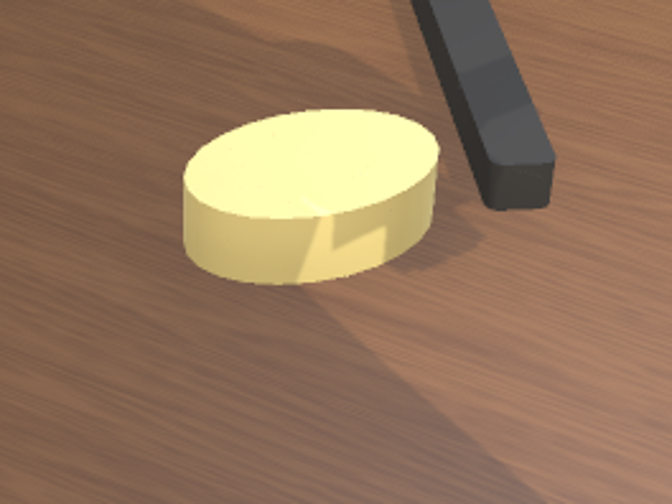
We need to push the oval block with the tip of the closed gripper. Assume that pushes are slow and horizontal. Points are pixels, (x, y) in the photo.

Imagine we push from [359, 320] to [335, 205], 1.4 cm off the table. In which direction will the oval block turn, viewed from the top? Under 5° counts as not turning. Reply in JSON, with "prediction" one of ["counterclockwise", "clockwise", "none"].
{"prediction": "counterclockwise"}
